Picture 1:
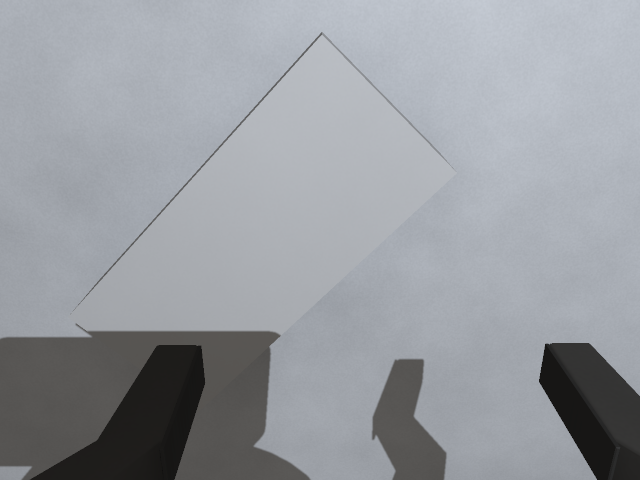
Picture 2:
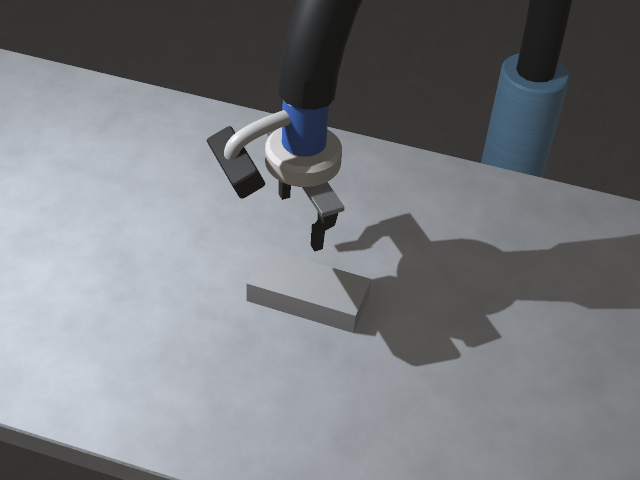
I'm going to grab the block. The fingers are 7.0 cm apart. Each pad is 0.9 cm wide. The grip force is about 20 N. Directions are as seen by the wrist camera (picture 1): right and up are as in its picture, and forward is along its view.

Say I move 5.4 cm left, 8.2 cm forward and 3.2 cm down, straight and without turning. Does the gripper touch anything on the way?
No

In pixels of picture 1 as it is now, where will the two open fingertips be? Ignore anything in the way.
(99, 401) and (296, 400)

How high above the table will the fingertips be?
2.1 cm

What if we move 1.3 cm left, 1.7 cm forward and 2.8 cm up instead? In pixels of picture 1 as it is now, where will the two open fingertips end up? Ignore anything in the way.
(163, 230) and (457, 228)

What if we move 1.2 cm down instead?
(203, 420) and (541, 419)
